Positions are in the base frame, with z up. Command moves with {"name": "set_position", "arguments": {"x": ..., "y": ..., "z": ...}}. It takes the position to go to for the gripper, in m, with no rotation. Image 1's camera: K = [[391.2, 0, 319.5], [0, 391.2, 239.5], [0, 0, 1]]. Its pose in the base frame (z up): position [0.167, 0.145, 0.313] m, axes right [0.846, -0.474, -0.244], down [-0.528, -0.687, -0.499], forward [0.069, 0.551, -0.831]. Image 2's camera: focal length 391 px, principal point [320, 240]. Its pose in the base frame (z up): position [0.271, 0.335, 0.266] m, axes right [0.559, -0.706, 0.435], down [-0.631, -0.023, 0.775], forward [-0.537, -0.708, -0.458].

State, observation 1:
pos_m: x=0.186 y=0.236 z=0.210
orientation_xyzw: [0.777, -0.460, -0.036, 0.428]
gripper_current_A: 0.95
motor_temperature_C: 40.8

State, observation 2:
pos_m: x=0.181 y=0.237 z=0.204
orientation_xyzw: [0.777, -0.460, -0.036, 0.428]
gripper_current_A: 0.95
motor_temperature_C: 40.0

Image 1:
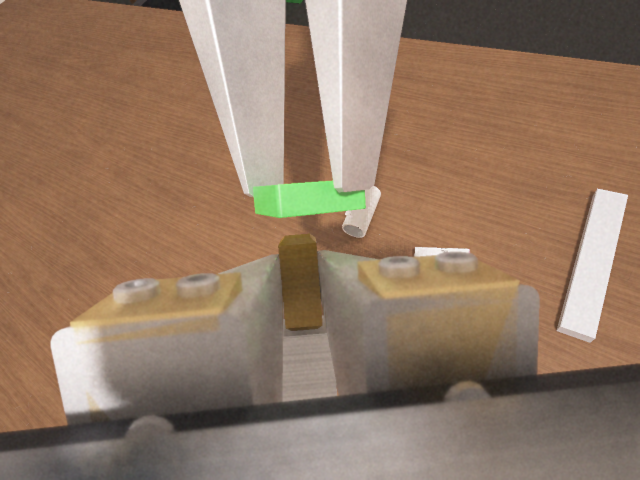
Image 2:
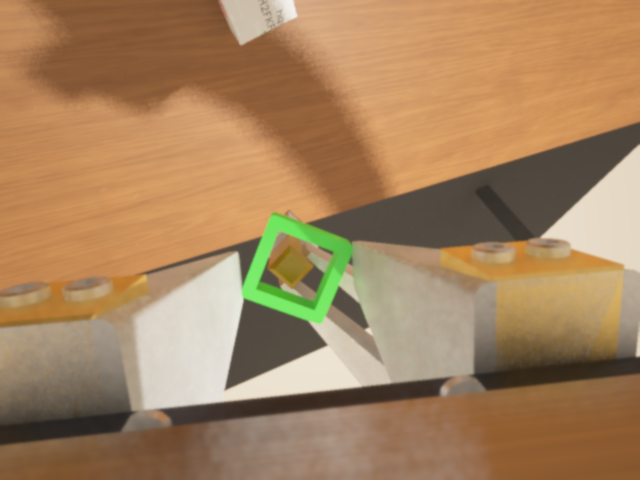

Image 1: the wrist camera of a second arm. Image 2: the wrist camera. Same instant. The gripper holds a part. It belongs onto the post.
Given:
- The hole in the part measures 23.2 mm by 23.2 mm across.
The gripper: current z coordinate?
0.204 m
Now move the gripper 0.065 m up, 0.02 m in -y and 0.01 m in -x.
{"name": "set_position", "arguments": {"x": 0.171, "y": 0.217, "z": 0.269}}
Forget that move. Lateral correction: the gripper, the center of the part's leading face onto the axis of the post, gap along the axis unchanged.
{"name": "set_position", "arguments": {"x": 0.177, "y": 0.238, "z": 0.206}}
